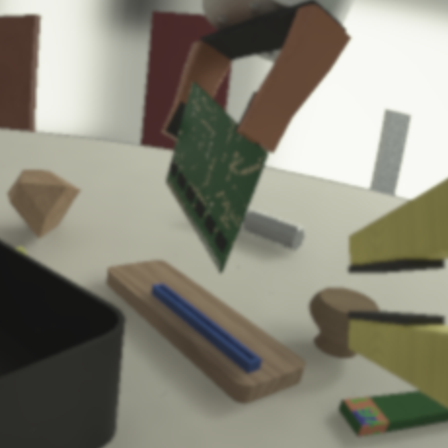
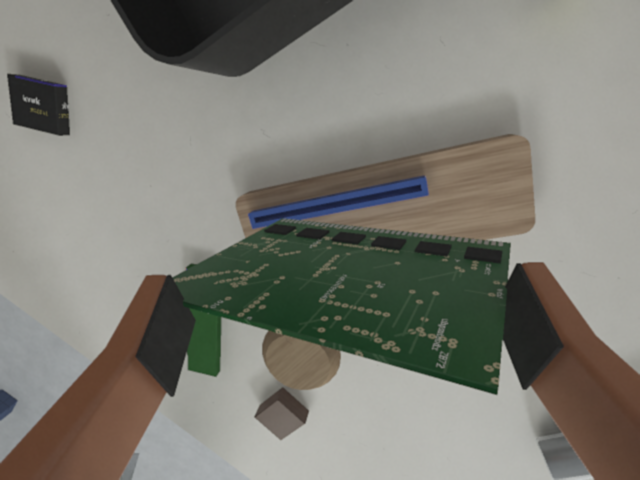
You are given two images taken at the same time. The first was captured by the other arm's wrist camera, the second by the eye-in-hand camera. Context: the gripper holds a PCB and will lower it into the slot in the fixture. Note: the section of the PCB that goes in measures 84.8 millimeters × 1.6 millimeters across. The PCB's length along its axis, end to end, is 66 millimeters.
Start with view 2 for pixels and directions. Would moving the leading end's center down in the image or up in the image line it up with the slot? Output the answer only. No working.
down
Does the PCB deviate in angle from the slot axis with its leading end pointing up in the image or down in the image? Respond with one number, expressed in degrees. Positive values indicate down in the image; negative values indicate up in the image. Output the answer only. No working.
-3
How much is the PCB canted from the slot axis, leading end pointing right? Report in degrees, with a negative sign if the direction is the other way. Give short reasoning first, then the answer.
Leading end at (380, 230)
50 mm back along its center line: (314, 294)
If it were straight, that would be at (372, 295)
The difference has a component of 58.6 px left
At about 4.09 px/mm, that's 58.6 / 4.09 = 14.3 mm
Its tail end leans asin(14.3 / 50) = 17° that way, so its leading end points right
So: +17
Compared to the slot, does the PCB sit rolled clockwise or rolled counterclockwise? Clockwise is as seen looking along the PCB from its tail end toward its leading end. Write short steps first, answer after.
Across its leading end, its midline runs from (286, 220) to (503, 244)
Matched to the slot, that would run from (290, 237) to (504, 220)
So it's rolled about 11° clockwise
So: clockwise
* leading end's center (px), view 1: (190, 222)
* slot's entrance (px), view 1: (201, 318)
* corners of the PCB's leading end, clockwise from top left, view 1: (165, 184), (168, 184), (220, 270), (217, 270)
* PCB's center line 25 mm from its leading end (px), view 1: (203, 184)
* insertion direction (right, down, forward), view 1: [-0.08, 0.89, 0.44]
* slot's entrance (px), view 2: (332, 205)
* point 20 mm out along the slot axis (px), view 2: (325, 215)
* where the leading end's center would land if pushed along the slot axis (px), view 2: (383, 201)
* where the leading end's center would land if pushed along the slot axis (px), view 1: (180, 298)
